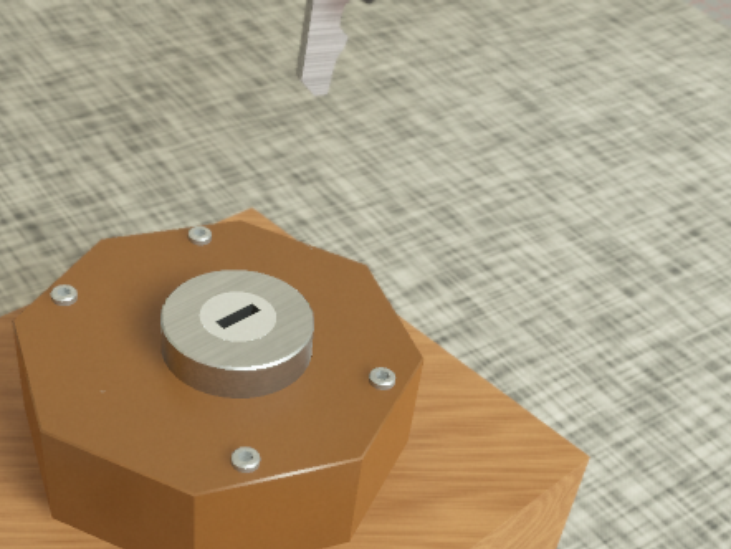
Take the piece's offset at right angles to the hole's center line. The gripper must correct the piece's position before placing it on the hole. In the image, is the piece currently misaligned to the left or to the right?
To the right

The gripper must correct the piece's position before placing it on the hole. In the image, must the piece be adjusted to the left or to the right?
To the left

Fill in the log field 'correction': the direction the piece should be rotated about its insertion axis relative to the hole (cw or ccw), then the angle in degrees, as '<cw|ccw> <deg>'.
ccw 12.8

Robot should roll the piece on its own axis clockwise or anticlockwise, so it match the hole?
anticlockwise

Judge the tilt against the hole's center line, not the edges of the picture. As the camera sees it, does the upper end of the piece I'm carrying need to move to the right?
No

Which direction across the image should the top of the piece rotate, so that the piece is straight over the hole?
Left

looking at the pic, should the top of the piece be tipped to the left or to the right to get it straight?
left

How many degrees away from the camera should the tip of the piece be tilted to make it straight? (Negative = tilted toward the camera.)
2.8°

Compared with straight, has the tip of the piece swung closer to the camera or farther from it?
closer

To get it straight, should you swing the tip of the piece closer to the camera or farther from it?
farther

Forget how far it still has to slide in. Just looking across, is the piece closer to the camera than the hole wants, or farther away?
farther away
